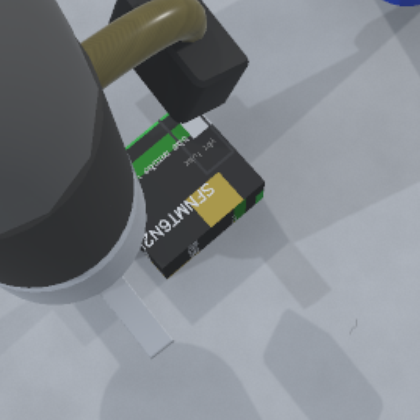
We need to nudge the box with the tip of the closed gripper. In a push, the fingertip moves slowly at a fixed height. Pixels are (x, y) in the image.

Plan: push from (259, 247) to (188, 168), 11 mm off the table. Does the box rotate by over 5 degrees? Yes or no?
Yes
